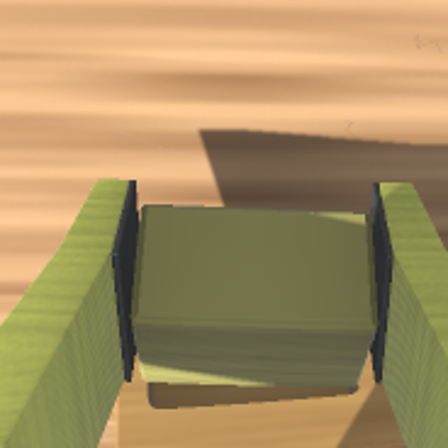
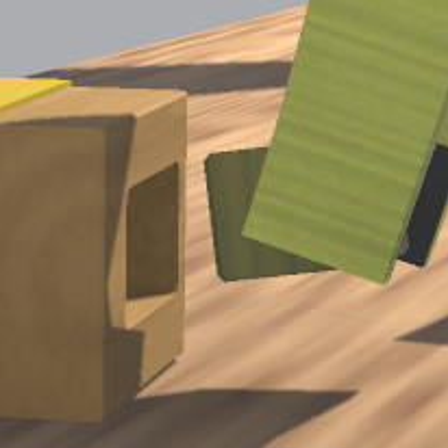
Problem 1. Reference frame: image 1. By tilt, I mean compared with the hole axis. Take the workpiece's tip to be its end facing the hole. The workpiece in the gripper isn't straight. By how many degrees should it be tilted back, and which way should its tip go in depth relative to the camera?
9°, tip toward the camera
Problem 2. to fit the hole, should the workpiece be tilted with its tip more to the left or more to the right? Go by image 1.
right
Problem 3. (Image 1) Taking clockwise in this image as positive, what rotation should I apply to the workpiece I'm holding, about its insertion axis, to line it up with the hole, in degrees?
-5°
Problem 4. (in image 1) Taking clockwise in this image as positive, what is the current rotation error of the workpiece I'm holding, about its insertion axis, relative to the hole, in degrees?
+5°
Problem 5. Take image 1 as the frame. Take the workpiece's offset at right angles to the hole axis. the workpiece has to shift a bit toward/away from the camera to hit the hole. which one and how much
away, 4.6 mm
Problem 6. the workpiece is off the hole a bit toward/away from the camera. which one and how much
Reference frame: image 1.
toward, 4.6 mm
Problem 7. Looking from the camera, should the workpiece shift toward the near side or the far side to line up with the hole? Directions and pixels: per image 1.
Far side
